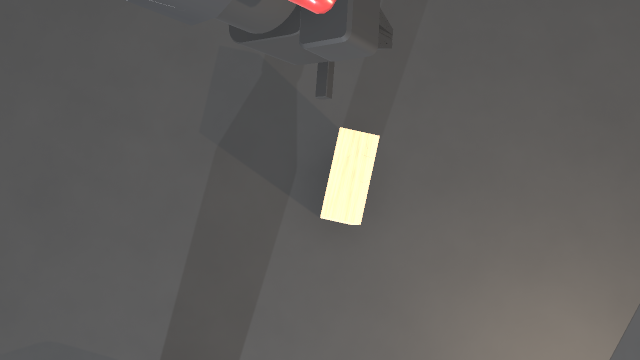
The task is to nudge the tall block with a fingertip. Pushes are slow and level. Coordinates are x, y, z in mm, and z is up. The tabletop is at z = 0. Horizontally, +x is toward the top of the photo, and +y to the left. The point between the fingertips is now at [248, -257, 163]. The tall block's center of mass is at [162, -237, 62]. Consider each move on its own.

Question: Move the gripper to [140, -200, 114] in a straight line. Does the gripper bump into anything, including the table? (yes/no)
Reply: no

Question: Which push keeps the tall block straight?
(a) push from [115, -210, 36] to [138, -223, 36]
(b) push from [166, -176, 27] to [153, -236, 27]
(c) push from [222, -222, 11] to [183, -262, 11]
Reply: (a)

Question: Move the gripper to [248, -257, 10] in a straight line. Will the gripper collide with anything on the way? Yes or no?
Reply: No

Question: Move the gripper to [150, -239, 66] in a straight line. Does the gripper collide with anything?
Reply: Yes.

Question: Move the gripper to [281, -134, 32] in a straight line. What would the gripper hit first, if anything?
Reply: Nothing
